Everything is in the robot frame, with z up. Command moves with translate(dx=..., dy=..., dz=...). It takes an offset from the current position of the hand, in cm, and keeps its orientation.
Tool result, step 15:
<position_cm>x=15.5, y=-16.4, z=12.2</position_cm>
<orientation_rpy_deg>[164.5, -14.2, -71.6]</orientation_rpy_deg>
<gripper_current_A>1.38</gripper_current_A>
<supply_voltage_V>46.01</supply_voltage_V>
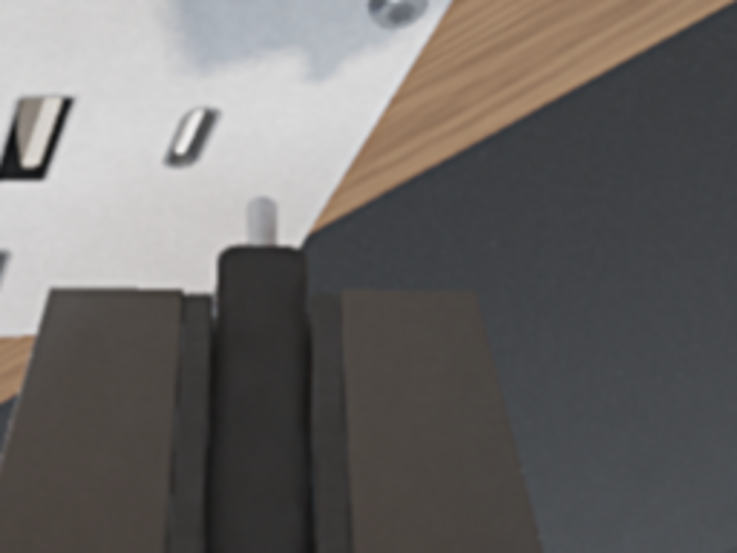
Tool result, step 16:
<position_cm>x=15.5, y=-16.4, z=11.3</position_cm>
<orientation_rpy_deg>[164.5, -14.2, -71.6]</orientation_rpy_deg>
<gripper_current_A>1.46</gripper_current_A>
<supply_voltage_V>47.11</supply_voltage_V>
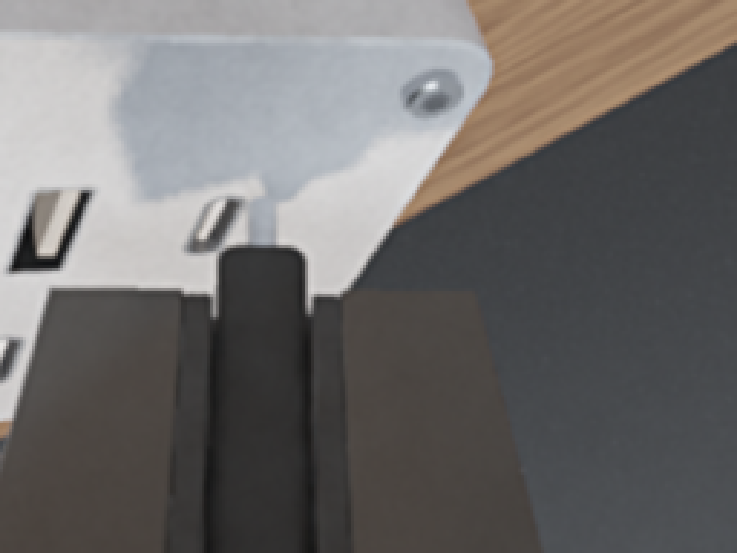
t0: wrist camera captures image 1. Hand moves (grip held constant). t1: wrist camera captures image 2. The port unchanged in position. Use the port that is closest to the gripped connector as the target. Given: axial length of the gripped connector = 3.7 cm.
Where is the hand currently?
x=15.5, y=-16.4, z=11.3
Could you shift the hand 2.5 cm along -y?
translate(dx=0.0, dy=-2.5, dz=0.0)
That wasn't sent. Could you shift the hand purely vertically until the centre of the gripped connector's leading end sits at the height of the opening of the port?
translate(dx=0.0, dy=0.0, dz=-0.3)
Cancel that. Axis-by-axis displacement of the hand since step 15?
x=0.0, y=0.0, z=-0.9
